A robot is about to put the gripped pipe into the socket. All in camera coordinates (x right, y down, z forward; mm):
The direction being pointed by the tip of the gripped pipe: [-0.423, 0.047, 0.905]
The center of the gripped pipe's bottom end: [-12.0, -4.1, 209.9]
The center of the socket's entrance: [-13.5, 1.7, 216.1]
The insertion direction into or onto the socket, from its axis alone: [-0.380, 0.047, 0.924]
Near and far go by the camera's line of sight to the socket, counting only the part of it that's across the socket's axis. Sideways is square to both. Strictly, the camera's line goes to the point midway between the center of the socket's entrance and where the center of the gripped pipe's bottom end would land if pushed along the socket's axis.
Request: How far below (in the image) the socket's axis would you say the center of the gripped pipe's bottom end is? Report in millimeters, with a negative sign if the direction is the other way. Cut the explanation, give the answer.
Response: -5.5
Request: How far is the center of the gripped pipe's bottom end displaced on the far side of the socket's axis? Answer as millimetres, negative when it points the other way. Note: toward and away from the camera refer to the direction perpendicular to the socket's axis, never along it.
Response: -0.2
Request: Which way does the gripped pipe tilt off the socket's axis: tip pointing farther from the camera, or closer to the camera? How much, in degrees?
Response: closer, 3°
